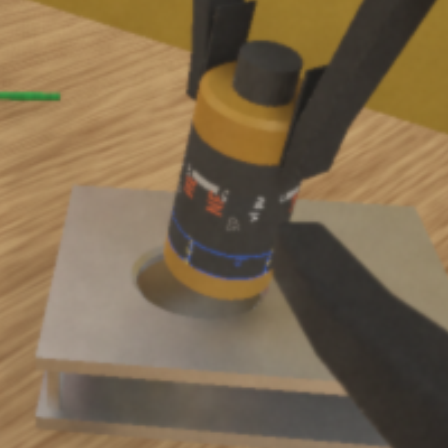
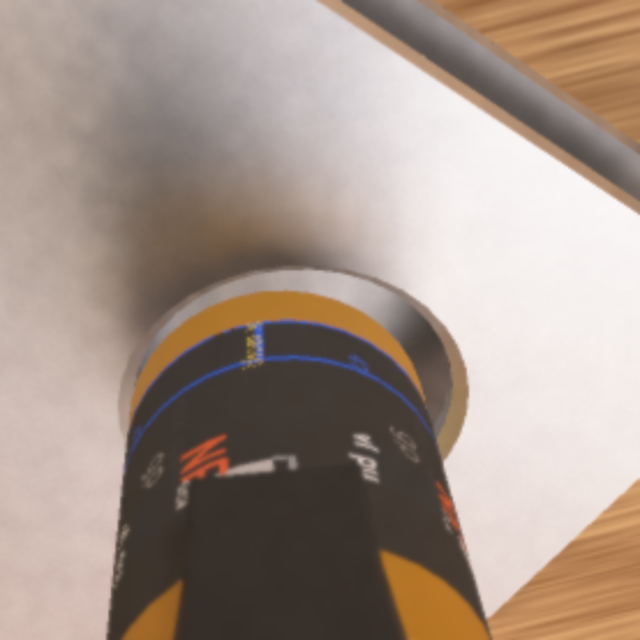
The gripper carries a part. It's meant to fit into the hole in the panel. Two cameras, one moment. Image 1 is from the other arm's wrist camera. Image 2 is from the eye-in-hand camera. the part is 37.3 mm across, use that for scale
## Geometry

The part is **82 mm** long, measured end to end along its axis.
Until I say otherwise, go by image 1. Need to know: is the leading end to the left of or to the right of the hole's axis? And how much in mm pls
Right, 6 mm
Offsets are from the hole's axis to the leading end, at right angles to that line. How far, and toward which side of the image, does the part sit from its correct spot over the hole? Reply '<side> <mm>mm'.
right 6mm
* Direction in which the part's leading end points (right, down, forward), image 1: [-0.11, 0.84, 0.53]
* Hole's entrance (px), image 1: (199, 277)
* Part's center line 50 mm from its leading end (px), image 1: (248, 144)
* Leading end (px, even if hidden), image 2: (278, 416)
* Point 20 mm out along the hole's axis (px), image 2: (305, 513)
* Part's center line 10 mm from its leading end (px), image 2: (281, 456)
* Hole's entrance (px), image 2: (296, 408)
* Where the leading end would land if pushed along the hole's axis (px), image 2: (275, 377)
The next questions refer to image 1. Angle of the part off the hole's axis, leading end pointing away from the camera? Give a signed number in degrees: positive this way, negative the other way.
9
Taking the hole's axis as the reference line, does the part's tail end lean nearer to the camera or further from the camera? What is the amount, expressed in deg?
Nearer, 9°
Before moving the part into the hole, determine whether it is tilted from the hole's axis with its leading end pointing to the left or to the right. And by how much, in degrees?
Left, 7°
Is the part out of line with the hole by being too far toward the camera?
Yes
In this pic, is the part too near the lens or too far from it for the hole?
Too near
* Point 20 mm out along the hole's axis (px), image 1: (203, 227)
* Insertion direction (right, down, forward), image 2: [-0.14, -0.59, 0.79]
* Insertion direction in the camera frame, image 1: [-0.01, 0.93, 0.38]
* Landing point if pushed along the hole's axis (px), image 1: (215, 283)
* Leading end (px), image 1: (217, 264)
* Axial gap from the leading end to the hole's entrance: 8 mm
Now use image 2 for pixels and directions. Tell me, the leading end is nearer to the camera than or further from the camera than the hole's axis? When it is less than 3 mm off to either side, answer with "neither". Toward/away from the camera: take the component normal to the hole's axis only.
Nearer
